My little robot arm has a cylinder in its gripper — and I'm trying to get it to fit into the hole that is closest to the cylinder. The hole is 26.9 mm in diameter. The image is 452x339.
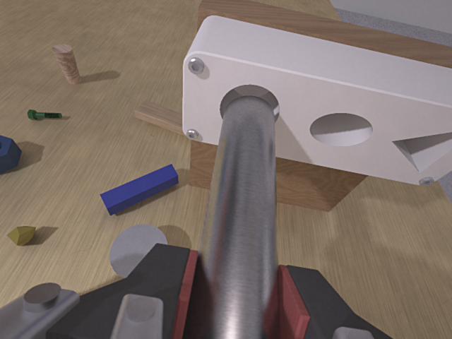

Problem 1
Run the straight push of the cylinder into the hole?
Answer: Yes. It's lined up and straight, so guide it straight in.
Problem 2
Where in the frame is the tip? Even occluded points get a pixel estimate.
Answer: [248, 117]
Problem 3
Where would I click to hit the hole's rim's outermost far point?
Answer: [247, 134]
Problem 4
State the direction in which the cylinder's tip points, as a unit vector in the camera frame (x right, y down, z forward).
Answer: [0.11, -0.78, 0.62]
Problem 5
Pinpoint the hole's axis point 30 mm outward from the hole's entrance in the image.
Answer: [244, 161]
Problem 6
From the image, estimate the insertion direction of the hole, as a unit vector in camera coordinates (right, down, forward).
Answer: [0.12, -0.77, 0.62]
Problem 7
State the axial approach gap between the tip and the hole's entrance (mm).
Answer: 2.7
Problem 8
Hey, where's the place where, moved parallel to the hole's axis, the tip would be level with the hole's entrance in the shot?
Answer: [249, 113]
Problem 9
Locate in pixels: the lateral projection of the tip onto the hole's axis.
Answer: [248, 115]
